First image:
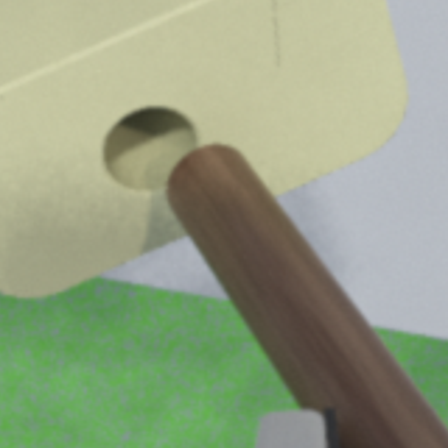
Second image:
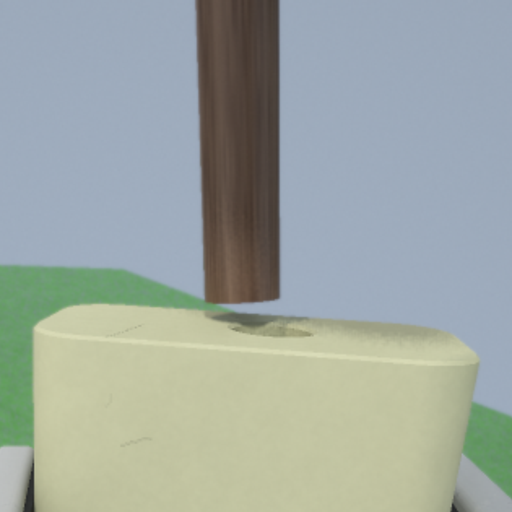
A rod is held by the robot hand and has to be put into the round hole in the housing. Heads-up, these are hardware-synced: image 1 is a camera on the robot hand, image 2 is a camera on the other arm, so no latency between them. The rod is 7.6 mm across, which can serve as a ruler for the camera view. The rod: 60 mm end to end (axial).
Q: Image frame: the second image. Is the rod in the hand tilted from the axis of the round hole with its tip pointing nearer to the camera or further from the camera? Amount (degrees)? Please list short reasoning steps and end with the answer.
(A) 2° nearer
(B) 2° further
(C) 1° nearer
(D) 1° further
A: If it were straight, the rod would be seen about 83° from end-on
It's seen about 85° from end-on
Its back end leans 85 - 83 = 2° further from the camera, so its tip points nearer to the camera
So: A
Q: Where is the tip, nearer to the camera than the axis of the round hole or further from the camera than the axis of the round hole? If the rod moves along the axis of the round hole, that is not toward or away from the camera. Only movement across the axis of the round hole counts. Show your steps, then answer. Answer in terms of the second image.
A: The second image: tip at (242, 299), round hole at (272, 329)
The first image: tip at (208, 184), round hole at (151, 152)
Let g be the gap along the axis, d the offset away from the second image's camera, and s the offset to the right in the second image
s ≈ -3.2 mm
In the second image it looks 2.7 mm out along the axis: 0.99 g + 0.16 d = 2.7
In the first image it looks 4.2 mm out along the axis: 0.55 g + 0.84 d + 0.03 s = 4.2
Solving: g = 2.1 mm, d = 3.7 mm
So: Further
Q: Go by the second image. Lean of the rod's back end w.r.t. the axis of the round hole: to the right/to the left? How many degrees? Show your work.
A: Tip at (242, 299)
20 mm back along its center line: (238, 82)
If it were straight, that would be at (261, 80)
The difference has a component of 23.0 px to the left
At about 10.82 px/mm, that's 23.0 / 10.82 = 2.1 mm
Its back end leans asin(2.1 / 20) = 6° that way, so its tip points to the right
So: Left, 6°
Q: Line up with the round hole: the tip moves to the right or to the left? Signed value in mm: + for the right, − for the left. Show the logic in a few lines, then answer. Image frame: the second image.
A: Tip at (242, 299), round hole at (272, 329)
Gap along the axis ≈ 2.1 mm
Pushed straight in, it lands at (240, 320)
Its miss has a component of 32.7 px to the left
Scale that way ≈ 10.14 px/mm
Offset = 32.7 / 10.14 = 3.2 mm
So: 3.2
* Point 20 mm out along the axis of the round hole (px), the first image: (212, 294)
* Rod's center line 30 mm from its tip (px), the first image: (363, 406)
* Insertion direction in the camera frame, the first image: [-0.28, -0.67, 0.69]
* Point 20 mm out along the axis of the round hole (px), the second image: (295, 102)
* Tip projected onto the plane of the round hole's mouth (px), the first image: (202, 170)
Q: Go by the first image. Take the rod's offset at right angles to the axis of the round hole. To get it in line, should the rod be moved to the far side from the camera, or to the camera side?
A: To the camera side, 3.7 mm.
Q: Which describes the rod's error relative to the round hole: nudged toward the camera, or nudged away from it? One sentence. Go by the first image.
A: It's nudged away from the camera.
